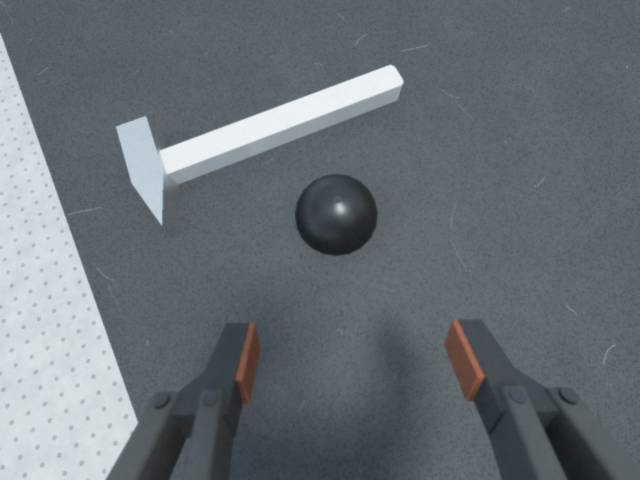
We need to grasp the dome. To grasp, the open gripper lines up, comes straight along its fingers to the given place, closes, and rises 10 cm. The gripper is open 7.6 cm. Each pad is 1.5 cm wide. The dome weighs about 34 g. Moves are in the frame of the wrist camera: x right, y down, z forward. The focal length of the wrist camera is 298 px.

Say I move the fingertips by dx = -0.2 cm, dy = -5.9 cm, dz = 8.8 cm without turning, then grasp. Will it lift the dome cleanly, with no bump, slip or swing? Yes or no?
Yes

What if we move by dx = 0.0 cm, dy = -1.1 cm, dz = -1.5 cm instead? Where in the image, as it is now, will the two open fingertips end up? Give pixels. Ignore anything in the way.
(249, 317) and (465, 314)

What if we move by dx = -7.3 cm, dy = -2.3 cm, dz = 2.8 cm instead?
(122, 271) and (274, 269)

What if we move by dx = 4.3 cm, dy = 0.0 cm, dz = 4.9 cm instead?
(351, 307) and (486, 305)

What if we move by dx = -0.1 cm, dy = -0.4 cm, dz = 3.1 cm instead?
(269, 309) and (419, 306)

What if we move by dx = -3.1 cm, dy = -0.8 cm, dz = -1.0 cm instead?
(169, 323) and (375, 320)

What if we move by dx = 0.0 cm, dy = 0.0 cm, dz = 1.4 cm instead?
(264, 325) and (433, 322)

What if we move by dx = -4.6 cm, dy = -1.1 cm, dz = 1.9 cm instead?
(169, 298) and (331, 296)
